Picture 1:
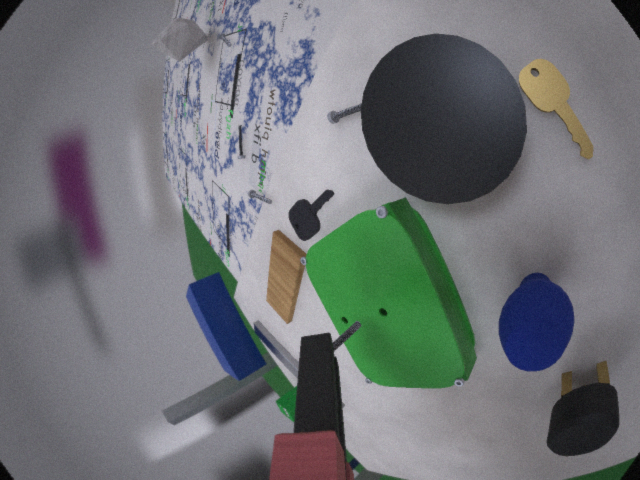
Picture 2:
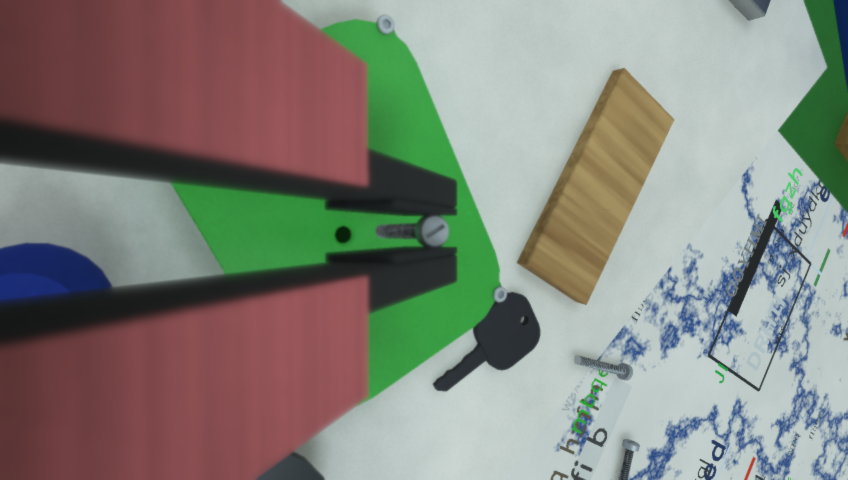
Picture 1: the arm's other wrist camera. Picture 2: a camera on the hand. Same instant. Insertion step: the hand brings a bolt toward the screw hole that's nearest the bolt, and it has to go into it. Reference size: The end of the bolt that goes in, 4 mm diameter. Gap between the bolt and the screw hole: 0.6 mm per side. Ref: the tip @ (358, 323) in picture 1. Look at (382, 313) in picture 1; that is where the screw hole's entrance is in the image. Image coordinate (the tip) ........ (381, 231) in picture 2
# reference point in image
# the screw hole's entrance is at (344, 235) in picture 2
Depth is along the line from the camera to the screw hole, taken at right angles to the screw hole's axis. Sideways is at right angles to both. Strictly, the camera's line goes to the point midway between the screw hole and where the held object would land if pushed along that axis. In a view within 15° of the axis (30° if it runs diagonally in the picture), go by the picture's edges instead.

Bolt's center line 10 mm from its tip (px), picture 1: (346, 335)
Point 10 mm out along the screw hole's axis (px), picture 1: (371, 323)
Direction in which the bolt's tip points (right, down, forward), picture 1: [0.70, -0.38, 0.60]
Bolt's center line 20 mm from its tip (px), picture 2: (411, 231)
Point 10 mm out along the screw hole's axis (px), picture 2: (355, 238)
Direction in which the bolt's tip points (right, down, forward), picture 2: [-0.45, -0.01, 0.89]
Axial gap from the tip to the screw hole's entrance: 11.5 mm
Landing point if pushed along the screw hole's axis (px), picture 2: (367, 228)
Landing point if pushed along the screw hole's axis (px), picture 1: (371, 312)
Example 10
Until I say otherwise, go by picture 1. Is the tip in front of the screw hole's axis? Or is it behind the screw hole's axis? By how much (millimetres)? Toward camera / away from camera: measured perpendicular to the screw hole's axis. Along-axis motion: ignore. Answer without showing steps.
Behind, 6.2 mm
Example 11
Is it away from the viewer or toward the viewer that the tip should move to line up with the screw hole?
Toward
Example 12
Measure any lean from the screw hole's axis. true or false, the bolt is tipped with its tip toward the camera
true
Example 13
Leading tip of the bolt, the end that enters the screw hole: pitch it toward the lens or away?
Away
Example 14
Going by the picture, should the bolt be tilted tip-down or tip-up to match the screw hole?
tip-down
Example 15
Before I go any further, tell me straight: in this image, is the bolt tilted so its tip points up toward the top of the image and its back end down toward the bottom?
Yes
